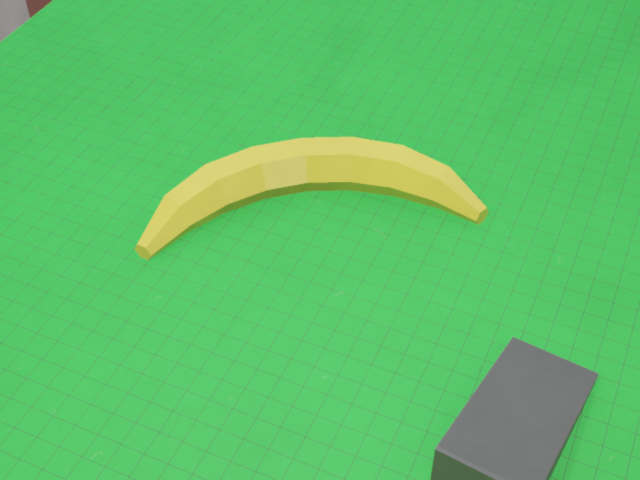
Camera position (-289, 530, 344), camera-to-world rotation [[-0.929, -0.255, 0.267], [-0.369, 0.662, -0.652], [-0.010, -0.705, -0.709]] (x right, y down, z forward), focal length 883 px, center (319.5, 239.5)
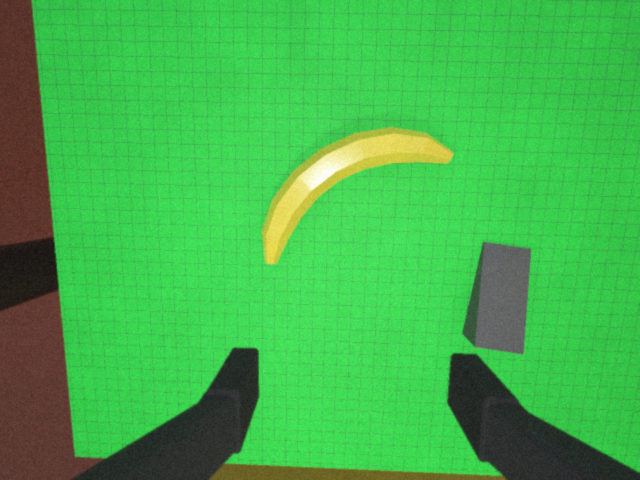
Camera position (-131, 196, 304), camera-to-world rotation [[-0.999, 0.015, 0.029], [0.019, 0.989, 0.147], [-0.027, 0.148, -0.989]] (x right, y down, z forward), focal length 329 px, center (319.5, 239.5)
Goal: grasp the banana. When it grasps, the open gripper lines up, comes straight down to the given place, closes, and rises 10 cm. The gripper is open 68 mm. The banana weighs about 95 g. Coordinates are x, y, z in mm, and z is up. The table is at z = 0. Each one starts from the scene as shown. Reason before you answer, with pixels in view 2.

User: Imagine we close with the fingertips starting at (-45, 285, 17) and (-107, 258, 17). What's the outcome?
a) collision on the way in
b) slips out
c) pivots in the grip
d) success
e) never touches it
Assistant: Open fingertips: (235, 292) and (302, 261)
Their height above the table: 17 mm
Way in: clear.
Between the pads: nothing. They close 8 mm short of it.
Answer: e

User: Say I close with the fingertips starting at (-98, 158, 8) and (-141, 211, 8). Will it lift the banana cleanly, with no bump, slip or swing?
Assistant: Open fingertips: (290, 147) and (339, 207)
Their height above the table: 8 mm
Way in: clear.
The fingers overlap it by 19 mm from their tips.
Width at the pads: 30 mm
Once gripped, the pads press on it head-on.
Weight: about 95 g
Center of mass: (337, 176), 20 mm horizontally from the middle of where it's gripped
The pads can hold that.
Answer: Yes.

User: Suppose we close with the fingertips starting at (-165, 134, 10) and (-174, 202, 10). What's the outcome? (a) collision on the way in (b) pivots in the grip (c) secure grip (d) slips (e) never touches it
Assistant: Open fingertips: (367, 117) and (377, 196)
Their height above the table: 10 mm
Way in: clear.
The fingers overlap it by 17 mm from their tips.
Width at the pads: 30 mm
Once gripped, the pads press on it head-on.
Weight: about 95 g
Center of mass: (337, 176), 36 mm horizontally from the middle of where it's gripped
The pads can hold that.
Answer: c

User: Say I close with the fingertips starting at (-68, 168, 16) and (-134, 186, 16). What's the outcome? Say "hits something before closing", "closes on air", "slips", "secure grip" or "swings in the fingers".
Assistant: Open fingertips: (254, 159) and (331, 178)
Their height above the table: 16 mm
Way in: a finger hits the banana at (335, 171).
Answer: hits something before closing

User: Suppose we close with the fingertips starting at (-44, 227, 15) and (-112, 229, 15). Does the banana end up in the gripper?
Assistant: Open fingertips: (231, 227) and (307, 228)
Their height above the table: 15 mm
Way in: clear.
The fingers overlap it by 10 mm from their tips.
They meet a corner or a slope.
That's too steep for friction to hold.
Answer: No.

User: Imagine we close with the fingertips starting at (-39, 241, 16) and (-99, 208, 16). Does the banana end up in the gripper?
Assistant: Open fingertips: (226, 243) and (291, 205)
Their height above the table: 16 mm
Way in: a finger hits the banana at (294, 191).
Answer: No.

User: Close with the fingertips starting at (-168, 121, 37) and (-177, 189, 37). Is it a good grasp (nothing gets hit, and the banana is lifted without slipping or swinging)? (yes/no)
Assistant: Open fingertips: (375, 91) and (385, 180)
Their height above the table: 37 mm
Way in: clear.
Between the pads: nothing. They close 10 mm short of it.
Answer: no
